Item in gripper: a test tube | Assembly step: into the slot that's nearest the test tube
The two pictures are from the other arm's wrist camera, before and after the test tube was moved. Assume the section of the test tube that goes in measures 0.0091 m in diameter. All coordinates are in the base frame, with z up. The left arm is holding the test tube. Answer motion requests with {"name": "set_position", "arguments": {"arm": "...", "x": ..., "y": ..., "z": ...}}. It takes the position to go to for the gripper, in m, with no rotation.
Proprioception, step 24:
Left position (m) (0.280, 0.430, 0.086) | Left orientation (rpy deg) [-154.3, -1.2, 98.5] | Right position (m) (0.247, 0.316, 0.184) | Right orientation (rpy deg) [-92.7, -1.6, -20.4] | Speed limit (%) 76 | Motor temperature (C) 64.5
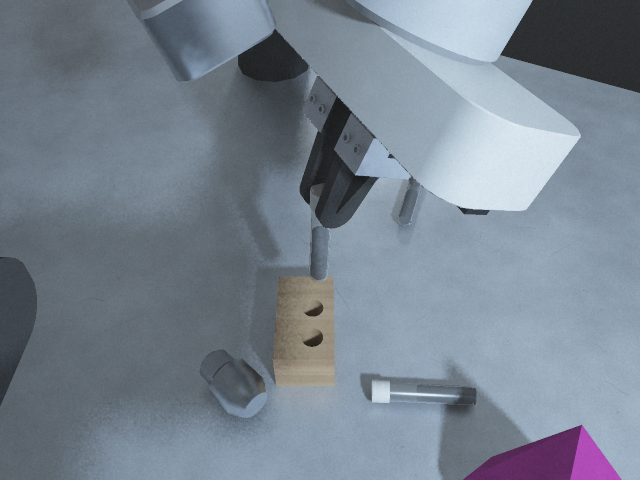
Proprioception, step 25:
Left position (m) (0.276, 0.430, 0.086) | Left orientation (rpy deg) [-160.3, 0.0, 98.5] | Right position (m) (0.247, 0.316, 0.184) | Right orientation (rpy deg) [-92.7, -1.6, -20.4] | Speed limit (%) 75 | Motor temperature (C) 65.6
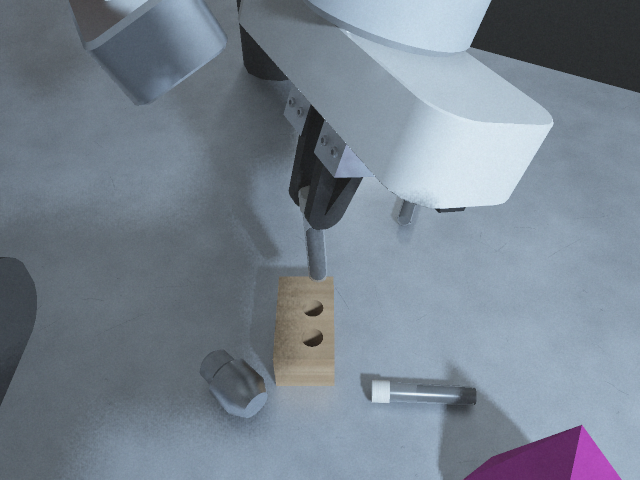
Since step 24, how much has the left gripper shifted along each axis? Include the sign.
(-0.004, 0.000, 0.000)

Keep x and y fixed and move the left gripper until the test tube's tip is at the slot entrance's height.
{"name": "set_position", "arguments": {"arm": "left", "x": 0.276, "y": 0.430, "z": 0.062}}
